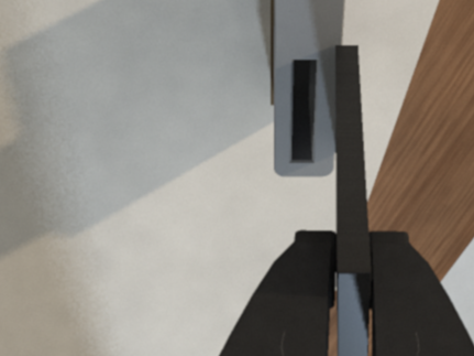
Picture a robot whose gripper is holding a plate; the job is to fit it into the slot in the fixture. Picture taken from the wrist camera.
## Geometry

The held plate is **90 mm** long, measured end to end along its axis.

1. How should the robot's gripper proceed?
Tilt the plate's tail end 3.5° to the right, pivoting on its tip. Turn it 3.0° clockwise, as seen from its tail end. Move the plate 13.8 mm to the left and 4.5 mm away from the viewer. Then push it straight in.
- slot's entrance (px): (303, 113)
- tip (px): (346, 99)
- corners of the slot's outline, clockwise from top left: (293, 60), (317, 60), (312, 161), (291, 161)
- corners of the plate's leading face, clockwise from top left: (335, 45), (358, 45), (356, 148), (335, 148)
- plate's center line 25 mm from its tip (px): (347, 148)
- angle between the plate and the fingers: 5.4°
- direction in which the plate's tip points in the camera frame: [-0.03, -0.58, 0.82]
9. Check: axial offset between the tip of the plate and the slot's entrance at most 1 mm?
yes
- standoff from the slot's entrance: 0.7 mm
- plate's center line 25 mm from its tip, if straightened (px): (353, 149)
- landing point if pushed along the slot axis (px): (346, 98)
